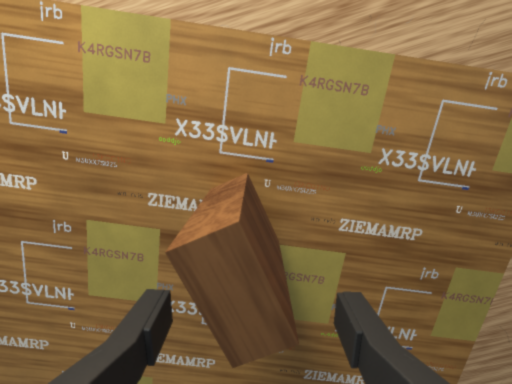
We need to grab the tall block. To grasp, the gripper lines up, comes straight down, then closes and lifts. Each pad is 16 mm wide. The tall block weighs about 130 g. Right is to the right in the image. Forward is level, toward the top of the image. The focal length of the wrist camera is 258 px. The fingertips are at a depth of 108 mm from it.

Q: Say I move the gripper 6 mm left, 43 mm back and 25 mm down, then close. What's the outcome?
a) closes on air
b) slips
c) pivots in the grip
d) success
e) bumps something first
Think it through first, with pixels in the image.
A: Open fingertips: (181, 341) and (304, 343)
Their height above the table: 81 mm
Way in: clear.
Between the pads: nothing. They close 2 mm to the side of it.
Answer: a

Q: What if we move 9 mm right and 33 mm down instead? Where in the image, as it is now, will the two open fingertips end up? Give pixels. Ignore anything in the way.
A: (207, 264) and (333, 266)

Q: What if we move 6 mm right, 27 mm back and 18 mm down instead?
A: (199, 328) and (332, 329)
